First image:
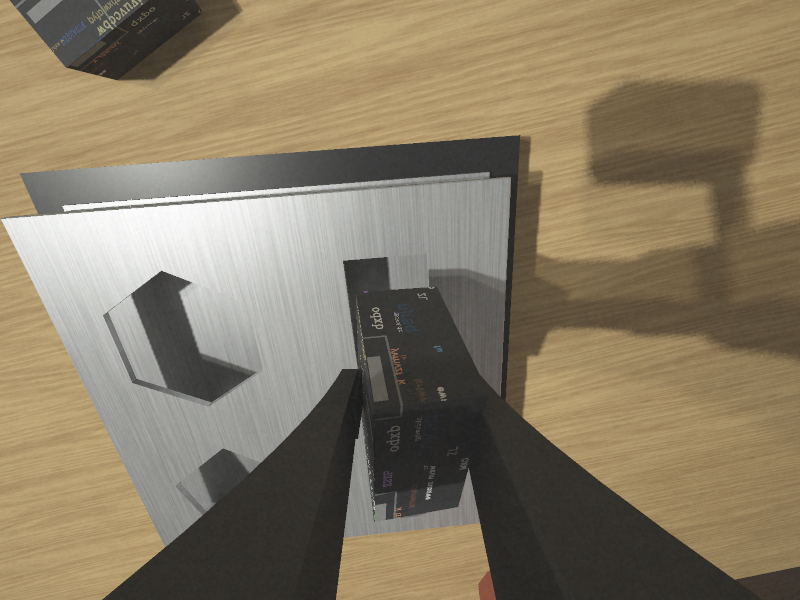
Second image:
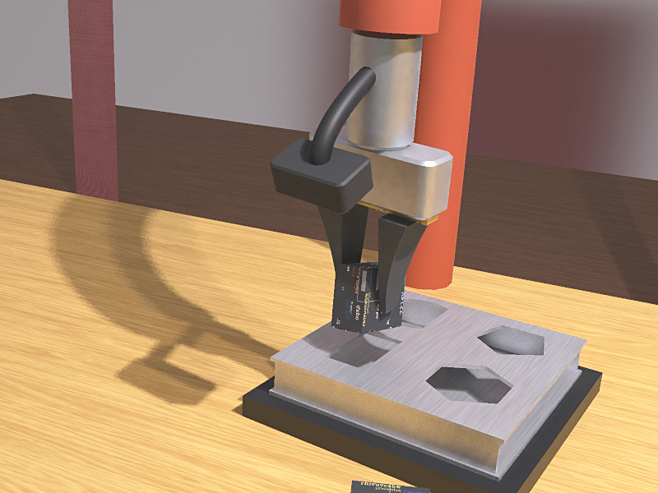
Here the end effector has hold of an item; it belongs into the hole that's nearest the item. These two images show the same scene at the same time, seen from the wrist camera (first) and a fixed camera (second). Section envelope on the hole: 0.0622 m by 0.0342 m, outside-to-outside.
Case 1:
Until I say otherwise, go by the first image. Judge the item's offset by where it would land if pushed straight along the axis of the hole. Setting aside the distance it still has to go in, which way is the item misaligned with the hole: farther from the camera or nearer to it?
Farther
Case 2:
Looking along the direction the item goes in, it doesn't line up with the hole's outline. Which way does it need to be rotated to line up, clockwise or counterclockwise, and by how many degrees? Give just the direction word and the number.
counterclockwise 5
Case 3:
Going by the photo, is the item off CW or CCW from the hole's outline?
It's off 5° CW.
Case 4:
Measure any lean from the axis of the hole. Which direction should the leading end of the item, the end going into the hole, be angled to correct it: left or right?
right
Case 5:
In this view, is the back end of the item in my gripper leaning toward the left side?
No
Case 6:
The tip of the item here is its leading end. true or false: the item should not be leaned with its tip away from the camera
false
